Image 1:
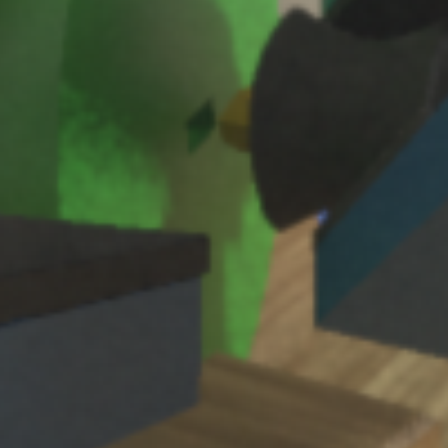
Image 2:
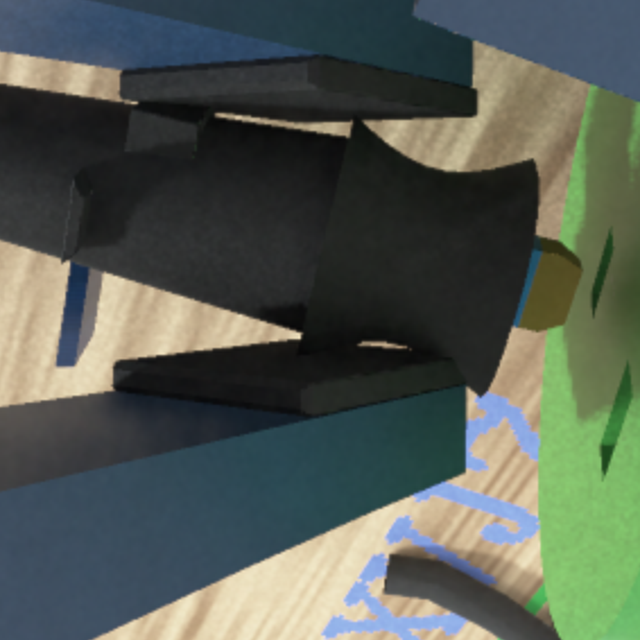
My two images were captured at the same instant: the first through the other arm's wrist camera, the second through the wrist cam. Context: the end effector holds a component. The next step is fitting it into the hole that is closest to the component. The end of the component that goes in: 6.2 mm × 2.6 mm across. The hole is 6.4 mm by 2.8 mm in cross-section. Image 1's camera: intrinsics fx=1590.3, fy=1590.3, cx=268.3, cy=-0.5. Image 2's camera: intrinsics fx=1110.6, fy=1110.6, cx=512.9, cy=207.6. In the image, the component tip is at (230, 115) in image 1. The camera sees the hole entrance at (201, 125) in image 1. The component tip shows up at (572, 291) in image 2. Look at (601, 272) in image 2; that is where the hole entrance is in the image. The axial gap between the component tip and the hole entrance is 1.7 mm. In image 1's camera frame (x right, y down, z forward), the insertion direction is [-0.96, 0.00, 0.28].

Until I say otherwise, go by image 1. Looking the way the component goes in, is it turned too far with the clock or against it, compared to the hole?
Against it
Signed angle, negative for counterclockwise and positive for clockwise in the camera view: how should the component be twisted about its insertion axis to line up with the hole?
12.8°
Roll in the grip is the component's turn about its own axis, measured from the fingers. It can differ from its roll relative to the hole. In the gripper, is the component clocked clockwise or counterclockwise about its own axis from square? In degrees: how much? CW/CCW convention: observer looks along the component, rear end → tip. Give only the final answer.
Clockwise, 24.4°
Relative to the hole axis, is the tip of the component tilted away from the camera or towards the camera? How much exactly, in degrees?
Away, 5.4°
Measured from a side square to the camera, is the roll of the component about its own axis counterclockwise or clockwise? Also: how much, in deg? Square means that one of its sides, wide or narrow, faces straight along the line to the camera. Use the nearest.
Counterclockwise, 33.1°
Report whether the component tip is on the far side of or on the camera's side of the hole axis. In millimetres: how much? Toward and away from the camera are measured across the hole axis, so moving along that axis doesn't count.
Far side, 1.8 mm
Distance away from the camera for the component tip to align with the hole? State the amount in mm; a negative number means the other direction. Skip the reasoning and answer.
-1.8
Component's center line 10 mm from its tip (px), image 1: (353, 121)
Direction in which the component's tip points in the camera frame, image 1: [-0.93, -0.02, 0.37]
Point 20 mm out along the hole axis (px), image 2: (318, 230)
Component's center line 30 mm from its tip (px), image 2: (146, 194)
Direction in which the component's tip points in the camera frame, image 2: [0.96, 0.23, 0.16]
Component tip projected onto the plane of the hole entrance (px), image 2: (595, 295)
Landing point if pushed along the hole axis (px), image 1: (209, 115)
